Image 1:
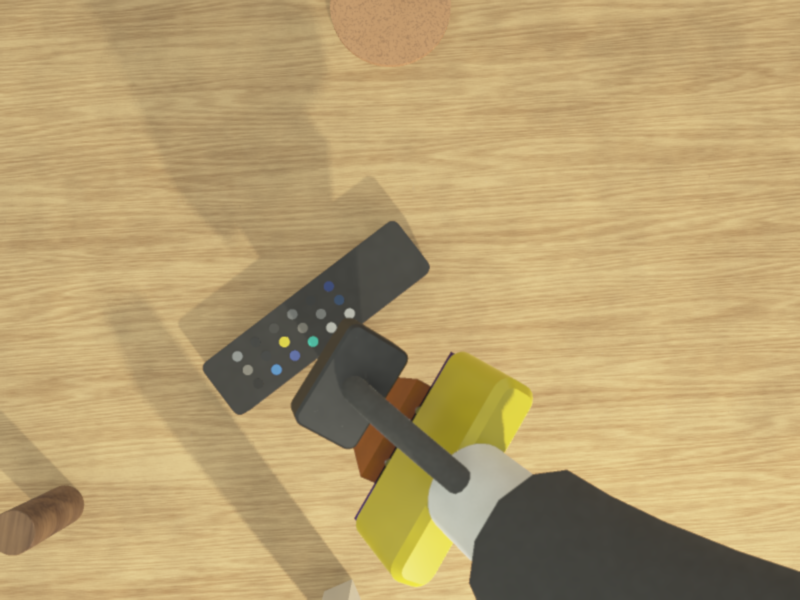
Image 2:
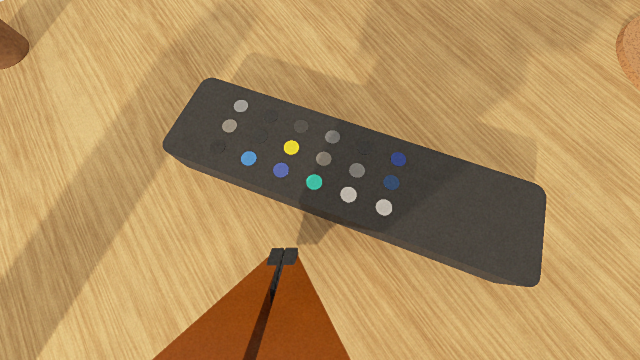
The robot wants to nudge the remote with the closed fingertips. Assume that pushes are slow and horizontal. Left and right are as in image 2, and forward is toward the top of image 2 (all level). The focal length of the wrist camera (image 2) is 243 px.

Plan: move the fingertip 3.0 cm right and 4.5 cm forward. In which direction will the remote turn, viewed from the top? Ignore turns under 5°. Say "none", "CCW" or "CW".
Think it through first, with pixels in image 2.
The push goes from (285, 264) to (352, 165).
In image 2, it goes mostly up.
The center of mass is at (346, 174).
The push's line passes through the center of mass.
Pushing up, through the center of mass, slides it with almost no turn.
Answer: none

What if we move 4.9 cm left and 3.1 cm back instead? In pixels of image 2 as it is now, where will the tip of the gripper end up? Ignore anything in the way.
(151, 352)
